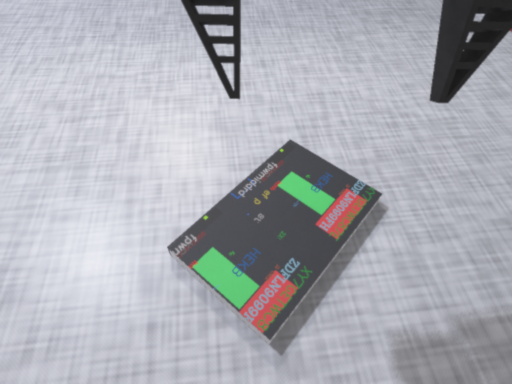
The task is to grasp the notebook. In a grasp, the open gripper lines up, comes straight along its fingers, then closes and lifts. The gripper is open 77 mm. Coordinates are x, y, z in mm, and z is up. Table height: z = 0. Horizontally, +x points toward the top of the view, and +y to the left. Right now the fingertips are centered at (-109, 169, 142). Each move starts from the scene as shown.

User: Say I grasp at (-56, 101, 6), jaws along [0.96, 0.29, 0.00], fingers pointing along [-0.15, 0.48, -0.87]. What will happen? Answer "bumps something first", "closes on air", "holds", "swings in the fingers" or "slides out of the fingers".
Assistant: slides out of the fingers

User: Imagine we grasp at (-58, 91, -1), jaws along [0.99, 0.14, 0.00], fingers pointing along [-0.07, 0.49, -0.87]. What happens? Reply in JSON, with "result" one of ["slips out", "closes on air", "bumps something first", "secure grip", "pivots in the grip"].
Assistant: {"result": "bumps something first"}

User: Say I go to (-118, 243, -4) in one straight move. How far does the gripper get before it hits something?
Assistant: About 145 mm

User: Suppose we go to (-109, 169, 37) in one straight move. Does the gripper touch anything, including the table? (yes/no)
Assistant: no

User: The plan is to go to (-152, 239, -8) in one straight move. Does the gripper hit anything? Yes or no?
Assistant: Yes
